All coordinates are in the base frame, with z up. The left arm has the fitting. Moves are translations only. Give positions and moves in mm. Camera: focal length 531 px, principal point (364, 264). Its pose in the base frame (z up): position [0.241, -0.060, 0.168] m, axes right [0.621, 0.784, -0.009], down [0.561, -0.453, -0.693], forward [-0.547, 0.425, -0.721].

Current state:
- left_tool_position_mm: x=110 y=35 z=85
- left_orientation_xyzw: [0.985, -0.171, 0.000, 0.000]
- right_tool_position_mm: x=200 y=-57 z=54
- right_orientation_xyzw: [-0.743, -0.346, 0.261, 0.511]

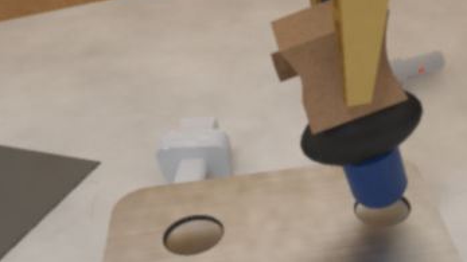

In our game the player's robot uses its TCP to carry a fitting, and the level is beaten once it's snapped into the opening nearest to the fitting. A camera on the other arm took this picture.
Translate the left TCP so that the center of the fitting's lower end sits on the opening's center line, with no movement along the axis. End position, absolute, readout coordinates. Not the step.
x=107 y=39 z=85

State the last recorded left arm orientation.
[0.985, -0.171, 0.000, 0.000]

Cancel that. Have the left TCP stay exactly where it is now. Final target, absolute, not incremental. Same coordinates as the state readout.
x=110 y=35 z=85
